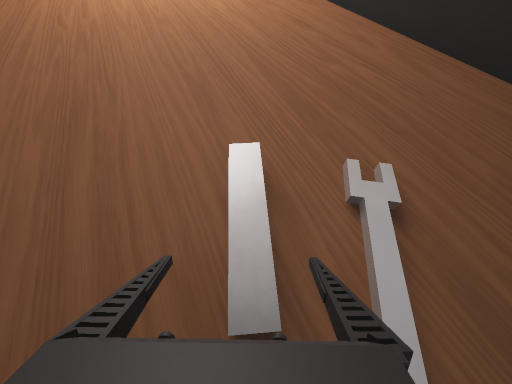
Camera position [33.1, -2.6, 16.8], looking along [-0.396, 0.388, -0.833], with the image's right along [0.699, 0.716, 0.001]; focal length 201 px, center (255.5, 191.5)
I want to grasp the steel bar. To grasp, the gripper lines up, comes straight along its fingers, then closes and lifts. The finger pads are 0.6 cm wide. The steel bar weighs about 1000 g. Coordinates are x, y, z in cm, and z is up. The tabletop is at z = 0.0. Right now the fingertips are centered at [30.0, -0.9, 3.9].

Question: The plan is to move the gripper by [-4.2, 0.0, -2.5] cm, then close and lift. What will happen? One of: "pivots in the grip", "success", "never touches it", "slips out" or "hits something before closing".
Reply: hits something before closing

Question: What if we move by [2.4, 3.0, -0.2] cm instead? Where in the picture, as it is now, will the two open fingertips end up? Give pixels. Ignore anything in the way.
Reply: [233, 254] and [365, 255]
